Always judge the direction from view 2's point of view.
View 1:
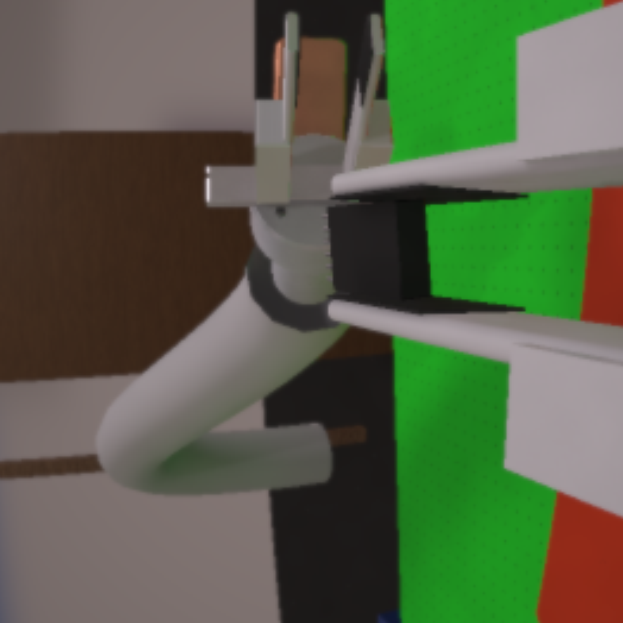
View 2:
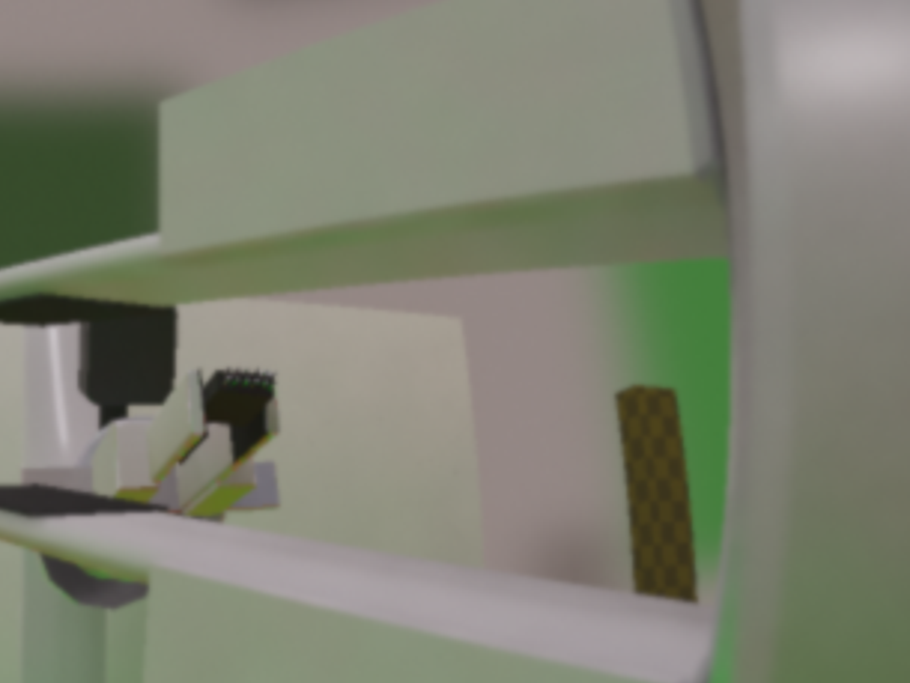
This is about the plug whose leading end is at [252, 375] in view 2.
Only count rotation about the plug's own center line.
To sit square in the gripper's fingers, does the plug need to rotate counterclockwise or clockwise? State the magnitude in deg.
Counterclockwise, 7 degrees
